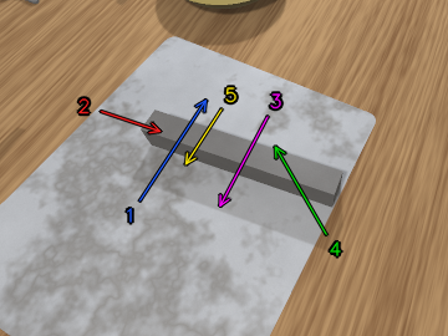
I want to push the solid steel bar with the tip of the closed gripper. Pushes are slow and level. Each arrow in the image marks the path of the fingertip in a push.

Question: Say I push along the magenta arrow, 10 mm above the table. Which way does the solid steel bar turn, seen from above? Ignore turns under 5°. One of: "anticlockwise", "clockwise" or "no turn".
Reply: clockwise
